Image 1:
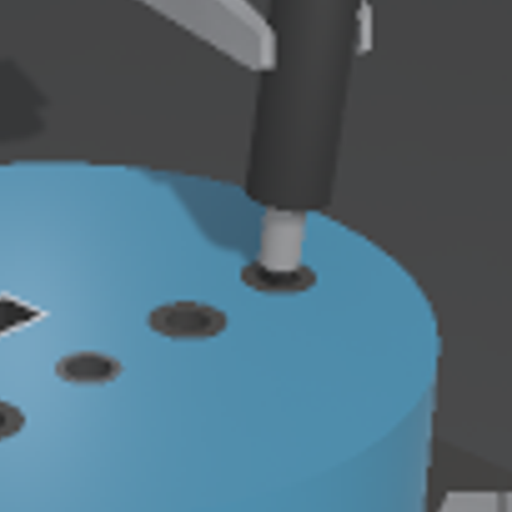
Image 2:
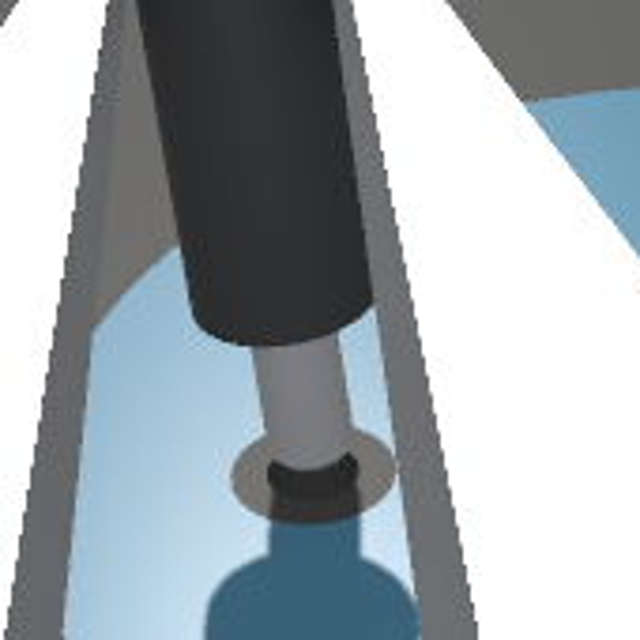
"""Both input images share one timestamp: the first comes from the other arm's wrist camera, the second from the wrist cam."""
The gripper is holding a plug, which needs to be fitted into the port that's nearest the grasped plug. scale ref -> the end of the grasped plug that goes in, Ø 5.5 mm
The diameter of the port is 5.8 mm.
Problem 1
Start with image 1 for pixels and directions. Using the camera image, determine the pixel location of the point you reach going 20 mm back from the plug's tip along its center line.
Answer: [297, 132]

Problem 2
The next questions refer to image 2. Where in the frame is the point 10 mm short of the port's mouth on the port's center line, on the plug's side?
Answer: [301, 327]

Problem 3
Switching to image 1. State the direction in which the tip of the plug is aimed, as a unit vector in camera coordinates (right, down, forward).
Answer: [-0.16, 0.91, 0.38]

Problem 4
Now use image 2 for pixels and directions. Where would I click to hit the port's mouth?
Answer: [313, 472]

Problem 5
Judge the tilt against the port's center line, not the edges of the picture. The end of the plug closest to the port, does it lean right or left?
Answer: It leans right.

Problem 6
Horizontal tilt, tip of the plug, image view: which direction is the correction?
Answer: Left

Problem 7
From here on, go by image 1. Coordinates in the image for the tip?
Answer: [278, 267]

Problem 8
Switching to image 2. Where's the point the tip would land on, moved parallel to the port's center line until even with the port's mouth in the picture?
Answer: [314, 472]

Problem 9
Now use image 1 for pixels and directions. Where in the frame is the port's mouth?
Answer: [278, 276]

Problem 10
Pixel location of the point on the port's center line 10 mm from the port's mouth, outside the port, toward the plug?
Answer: [282, 210]

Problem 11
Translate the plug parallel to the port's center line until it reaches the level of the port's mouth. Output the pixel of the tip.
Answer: [277, 276]

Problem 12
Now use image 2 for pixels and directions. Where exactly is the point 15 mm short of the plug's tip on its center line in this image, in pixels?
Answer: [276, 233]

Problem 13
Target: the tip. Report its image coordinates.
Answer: [313, 452]
